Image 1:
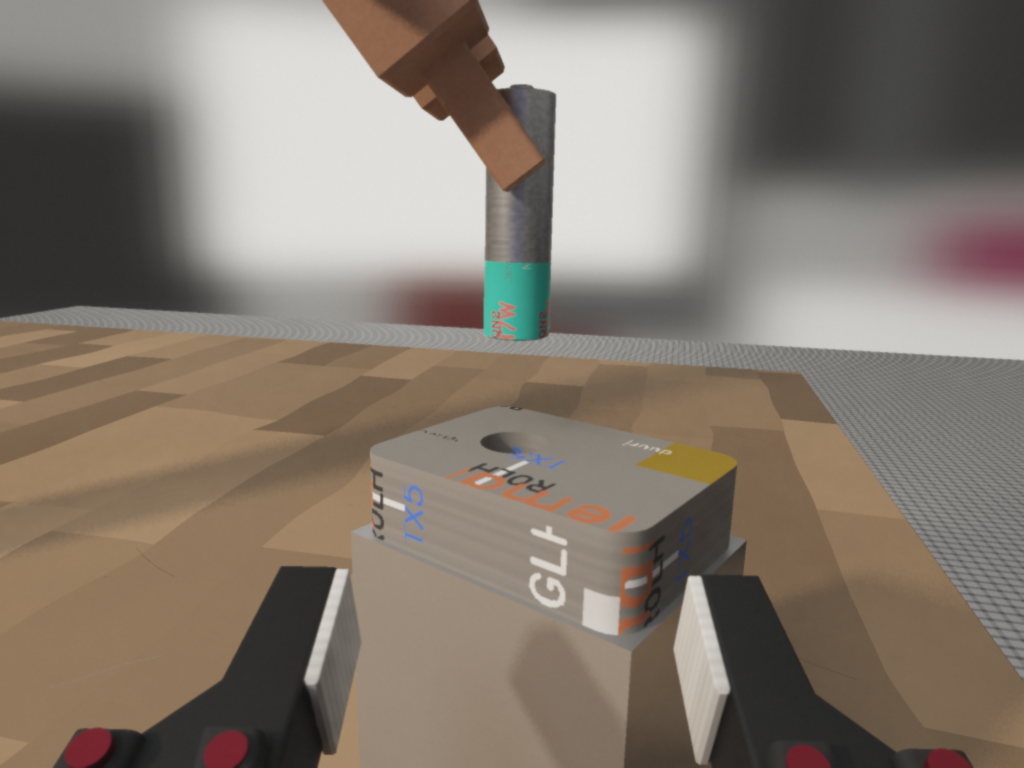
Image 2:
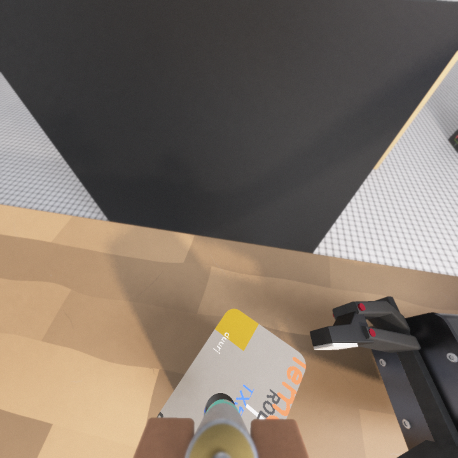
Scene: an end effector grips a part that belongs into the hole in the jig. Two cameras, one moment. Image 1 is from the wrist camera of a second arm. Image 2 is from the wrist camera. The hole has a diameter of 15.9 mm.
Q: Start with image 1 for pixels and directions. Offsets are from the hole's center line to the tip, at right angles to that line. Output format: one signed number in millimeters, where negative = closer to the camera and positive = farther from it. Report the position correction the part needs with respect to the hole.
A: 1.2
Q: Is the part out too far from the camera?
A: No
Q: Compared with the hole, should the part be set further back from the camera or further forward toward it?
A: Further back
